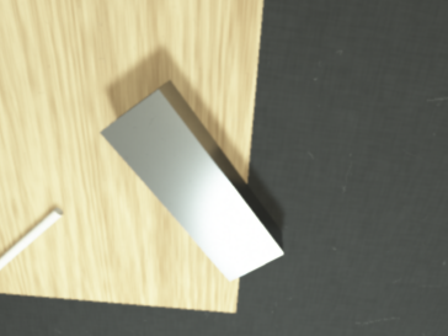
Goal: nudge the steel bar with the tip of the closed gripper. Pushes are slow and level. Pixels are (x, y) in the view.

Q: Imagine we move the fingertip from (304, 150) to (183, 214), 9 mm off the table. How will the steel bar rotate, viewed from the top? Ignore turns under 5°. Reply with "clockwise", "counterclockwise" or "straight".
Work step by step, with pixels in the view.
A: In the view, it goes mostly left.
The center of mass is at (202, 188).
The push's line passes below the center of mass.
Pushing left, below the center of mass, turns it clockwise.
Answer: clockwise
